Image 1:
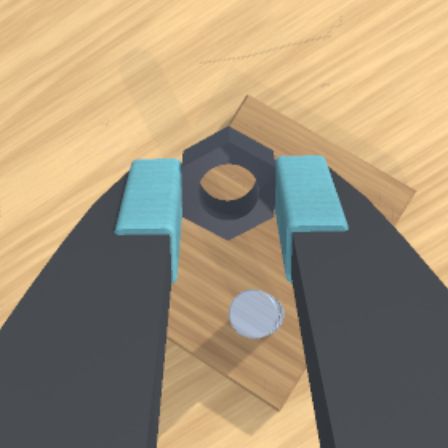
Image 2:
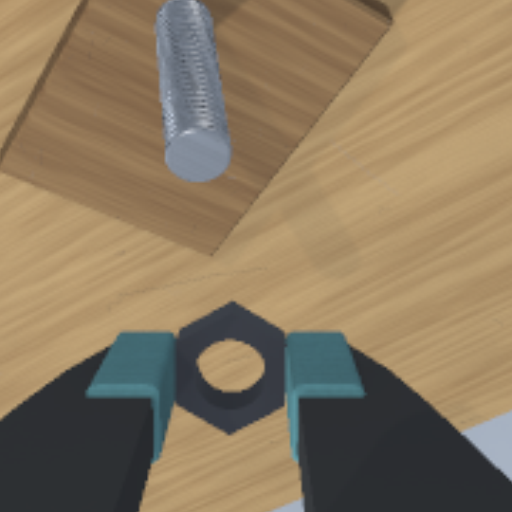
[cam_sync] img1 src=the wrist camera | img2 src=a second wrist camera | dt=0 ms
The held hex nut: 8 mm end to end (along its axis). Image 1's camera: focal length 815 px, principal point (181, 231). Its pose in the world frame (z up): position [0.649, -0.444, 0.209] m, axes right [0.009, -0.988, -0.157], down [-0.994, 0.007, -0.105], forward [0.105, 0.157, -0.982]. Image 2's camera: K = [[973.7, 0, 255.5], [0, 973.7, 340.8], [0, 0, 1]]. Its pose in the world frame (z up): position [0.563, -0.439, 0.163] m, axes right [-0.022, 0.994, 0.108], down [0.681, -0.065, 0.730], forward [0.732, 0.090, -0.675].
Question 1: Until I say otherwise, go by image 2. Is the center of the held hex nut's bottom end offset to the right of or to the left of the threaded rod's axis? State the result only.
right

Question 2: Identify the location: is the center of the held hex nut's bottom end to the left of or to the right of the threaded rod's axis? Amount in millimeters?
1 mm right

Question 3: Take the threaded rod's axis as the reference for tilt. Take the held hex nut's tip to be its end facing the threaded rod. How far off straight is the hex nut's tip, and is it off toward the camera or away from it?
33°, away from the camera

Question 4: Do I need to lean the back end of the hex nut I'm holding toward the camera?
No.

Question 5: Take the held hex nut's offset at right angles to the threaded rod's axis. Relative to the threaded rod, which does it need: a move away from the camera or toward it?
toward

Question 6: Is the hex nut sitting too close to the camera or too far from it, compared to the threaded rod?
Too far
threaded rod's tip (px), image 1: (252, 313)
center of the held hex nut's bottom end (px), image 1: (227, 174)
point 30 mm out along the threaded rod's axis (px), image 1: (239, 312)
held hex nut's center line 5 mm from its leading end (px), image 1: (228, 184)
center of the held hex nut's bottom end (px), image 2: (231, 359)
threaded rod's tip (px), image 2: (198, 157)
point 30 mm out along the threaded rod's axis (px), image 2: (215, 301)
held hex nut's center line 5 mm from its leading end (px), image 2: (231, 368)
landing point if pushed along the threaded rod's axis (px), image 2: (222, 280)
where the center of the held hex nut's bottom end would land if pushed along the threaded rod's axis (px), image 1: (236, 189)
